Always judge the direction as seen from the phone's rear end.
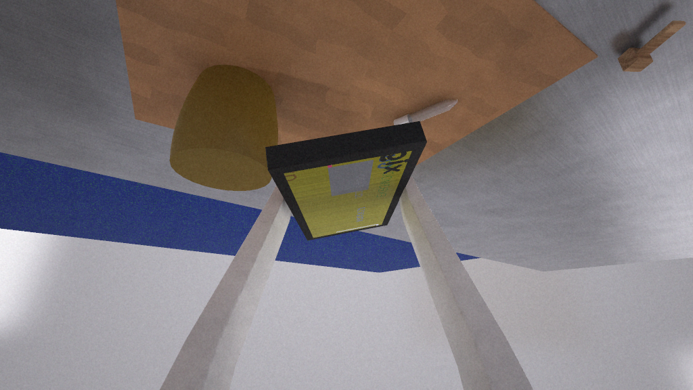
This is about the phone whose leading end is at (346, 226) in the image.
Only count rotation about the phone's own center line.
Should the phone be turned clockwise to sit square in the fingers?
Yes
